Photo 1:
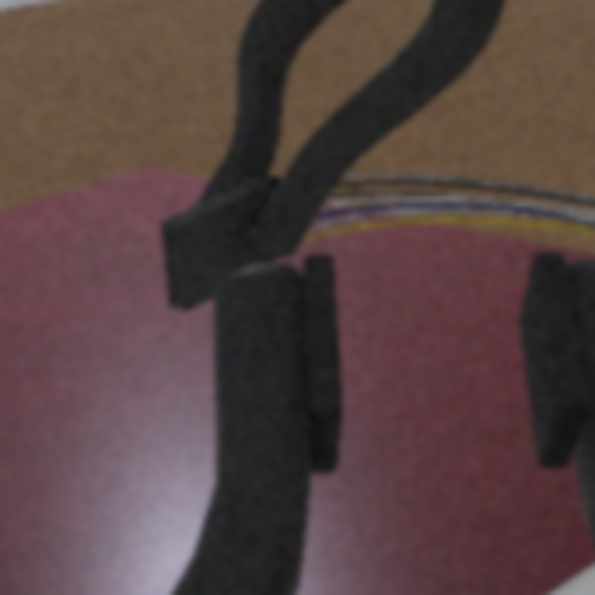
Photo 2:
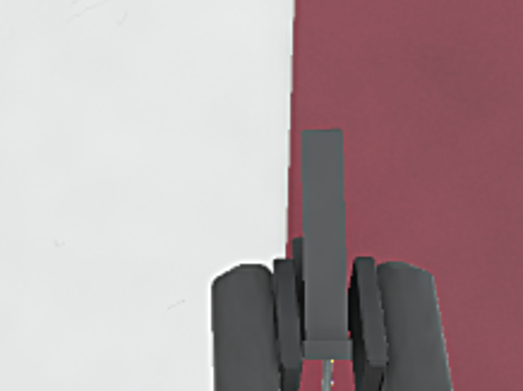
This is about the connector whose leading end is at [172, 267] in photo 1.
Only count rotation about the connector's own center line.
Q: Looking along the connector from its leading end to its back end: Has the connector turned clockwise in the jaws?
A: Yes
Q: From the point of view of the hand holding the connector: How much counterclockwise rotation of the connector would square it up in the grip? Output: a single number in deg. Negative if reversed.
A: -8.1
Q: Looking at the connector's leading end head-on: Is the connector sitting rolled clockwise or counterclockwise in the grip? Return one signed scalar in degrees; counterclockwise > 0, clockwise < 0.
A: -8.1
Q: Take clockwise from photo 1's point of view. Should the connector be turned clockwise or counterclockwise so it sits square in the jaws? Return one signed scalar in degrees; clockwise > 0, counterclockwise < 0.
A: -8.1
